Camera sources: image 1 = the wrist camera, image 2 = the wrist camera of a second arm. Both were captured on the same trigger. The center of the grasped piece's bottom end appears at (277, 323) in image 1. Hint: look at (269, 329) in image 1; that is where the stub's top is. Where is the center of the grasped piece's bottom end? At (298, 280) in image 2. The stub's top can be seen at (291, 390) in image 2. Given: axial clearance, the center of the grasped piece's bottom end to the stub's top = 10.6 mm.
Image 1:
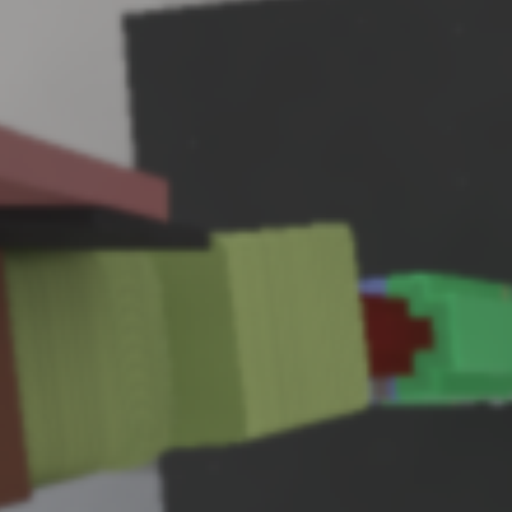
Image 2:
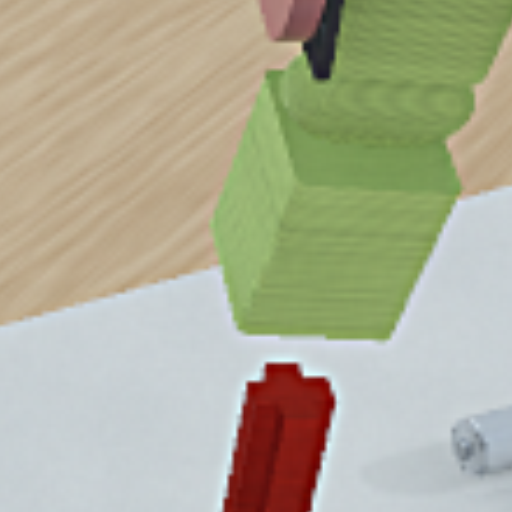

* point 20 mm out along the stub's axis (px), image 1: (171, 323)
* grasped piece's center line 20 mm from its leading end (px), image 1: (148, 345)
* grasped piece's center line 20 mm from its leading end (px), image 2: (359, 137)
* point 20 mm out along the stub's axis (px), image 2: (324, 240)
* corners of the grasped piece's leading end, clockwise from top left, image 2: (207, 219), (357, 228), (393, 343), (236, 336)
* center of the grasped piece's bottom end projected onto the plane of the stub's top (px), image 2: (282, 357)
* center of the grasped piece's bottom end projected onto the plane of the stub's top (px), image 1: (323, 327)
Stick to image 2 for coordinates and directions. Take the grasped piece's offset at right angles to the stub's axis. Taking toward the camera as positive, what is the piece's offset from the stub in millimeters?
-5.0 mm
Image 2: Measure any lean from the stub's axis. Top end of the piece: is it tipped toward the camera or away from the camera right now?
toward
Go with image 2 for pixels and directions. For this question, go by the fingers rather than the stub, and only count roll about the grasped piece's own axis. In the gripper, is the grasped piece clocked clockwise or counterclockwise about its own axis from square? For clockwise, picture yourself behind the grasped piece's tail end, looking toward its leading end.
counterclockwise
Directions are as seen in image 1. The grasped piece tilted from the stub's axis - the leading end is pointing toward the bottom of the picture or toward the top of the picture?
up
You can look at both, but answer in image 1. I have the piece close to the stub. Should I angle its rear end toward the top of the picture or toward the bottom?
Top
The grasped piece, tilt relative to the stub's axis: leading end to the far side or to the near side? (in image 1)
near side
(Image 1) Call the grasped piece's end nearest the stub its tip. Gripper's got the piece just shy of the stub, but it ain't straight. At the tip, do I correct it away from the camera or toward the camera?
Away
